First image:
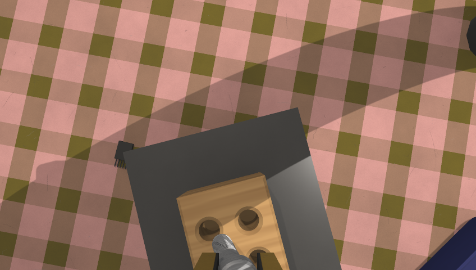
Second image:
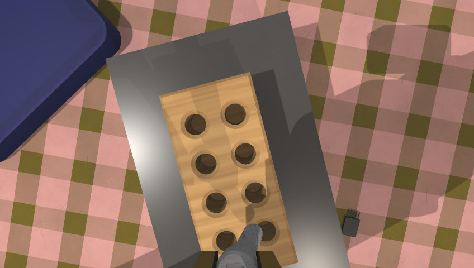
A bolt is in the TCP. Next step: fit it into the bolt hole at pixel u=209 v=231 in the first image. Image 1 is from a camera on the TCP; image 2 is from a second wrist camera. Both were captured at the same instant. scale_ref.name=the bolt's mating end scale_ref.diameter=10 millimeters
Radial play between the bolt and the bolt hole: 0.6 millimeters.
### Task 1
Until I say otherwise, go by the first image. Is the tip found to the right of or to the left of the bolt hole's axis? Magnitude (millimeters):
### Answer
right, 7.2 mm

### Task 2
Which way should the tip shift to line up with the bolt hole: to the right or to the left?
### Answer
left

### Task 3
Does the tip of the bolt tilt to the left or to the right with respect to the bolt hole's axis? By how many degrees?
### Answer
left, 10°

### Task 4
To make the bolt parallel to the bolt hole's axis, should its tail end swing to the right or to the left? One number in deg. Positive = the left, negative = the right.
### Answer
10

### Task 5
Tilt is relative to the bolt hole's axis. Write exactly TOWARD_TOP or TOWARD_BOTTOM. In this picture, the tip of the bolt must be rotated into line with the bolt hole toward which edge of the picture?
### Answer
TOWARD_BOTTOM

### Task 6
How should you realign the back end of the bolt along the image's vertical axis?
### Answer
Tilt it up

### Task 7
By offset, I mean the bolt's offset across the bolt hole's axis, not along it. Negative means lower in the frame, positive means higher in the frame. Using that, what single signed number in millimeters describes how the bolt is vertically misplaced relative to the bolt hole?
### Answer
-3.7 mm

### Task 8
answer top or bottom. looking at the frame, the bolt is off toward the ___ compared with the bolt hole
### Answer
bottom

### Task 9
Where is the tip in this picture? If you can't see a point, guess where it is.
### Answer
(221, 243)

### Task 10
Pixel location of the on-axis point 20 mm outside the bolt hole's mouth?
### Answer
(205, 240)

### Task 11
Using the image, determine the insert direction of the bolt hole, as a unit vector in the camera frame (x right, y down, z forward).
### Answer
[0.00, 0.07, 1.00]

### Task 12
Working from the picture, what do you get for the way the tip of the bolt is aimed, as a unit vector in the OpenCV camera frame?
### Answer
[-0.18, 0.02, 0.98]

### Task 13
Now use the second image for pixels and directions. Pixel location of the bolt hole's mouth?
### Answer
(265, 232)

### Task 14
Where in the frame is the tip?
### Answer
(253, 232)

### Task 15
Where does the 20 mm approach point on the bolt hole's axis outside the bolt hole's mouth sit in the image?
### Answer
(269, 247)

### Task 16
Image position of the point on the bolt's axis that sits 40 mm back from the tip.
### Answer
(239, 264)

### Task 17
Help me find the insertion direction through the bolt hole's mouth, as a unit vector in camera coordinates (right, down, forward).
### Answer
[0.00, -0.07, 1.00]

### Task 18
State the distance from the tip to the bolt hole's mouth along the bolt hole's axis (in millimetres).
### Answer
10.8 mm

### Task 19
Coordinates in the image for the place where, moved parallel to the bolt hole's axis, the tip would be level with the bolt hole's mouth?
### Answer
(252, 225)

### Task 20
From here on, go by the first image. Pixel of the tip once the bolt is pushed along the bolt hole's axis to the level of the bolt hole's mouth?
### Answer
(222, 238)
